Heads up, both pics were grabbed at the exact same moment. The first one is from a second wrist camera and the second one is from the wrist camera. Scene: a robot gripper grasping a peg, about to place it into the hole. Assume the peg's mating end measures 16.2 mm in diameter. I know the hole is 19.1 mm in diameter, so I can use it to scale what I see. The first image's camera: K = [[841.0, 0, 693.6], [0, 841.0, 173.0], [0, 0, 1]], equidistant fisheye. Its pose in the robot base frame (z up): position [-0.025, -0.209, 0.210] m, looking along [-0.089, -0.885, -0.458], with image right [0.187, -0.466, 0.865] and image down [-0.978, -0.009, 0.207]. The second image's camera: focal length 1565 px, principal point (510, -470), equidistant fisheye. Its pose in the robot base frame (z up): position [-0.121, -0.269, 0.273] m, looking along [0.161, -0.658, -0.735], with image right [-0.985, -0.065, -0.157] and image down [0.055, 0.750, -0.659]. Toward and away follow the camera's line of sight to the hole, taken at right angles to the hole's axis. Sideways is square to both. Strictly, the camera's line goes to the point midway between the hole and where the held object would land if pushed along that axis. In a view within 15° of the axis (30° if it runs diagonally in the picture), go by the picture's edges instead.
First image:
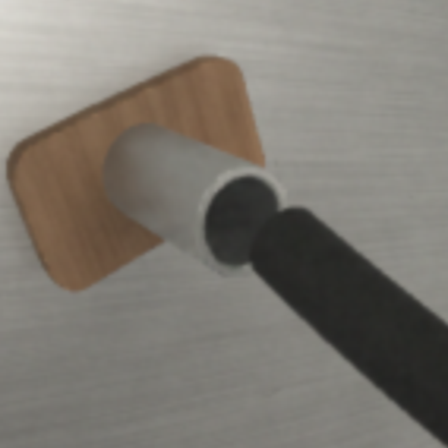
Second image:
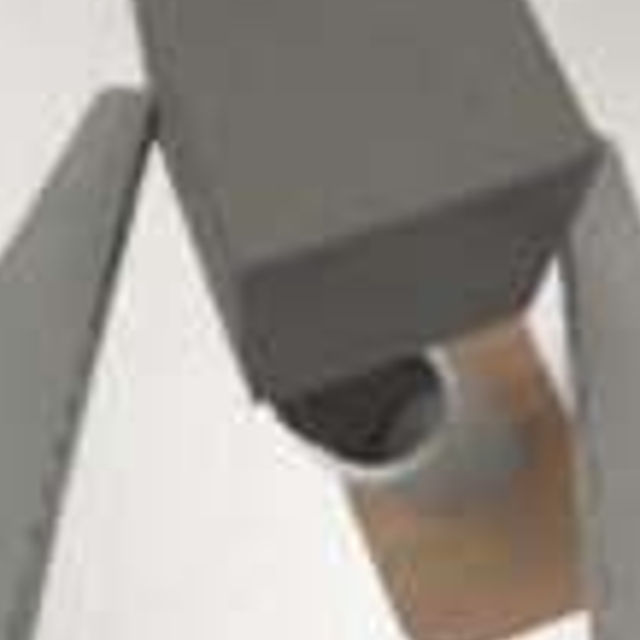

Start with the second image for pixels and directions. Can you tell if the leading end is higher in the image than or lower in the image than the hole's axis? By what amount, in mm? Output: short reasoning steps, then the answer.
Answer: Leading end at (329, 387), hole at (370, 397)
Gap along the axis ≈ 18.3 mm
Pushed straight in, it lands at (364, 411)
Its miss has a component of 14.1 px down in the image
Scale that way ≈ 6.97 px/mm
Offset = 14.1 / 6.97 = 2.0 mm
Final answer: 2.0 mm lower
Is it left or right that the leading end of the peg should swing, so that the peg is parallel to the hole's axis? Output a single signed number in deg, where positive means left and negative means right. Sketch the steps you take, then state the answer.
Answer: Leading end at (329, 387)
50 mm back along its center line: (337, 268)
If it were straight, that would be at (195, 291)
The difference has a component of 134.7 px right
At about 9.92 px/mm, that's 134.7 / 9.92 = 13.6 mm
Its tail end leans asin(13.6 / 50) = 16° that way, so its leading end points left
Final answer: -16
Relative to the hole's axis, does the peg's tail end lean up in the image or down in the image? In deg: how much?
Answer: 3° up
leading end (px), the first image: (284, 243)
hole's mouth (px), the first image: (244, 222)
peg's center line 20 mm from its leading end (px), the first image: (348, 301)
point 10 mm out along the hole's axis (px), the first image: (269, 235)
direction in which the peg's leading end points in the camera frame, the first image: [-0.82, -0.46, 0.35]
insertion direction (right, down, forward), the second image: [0.16, 0.66, 0.74]
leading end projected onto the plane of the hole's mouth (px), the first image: (236, 219)
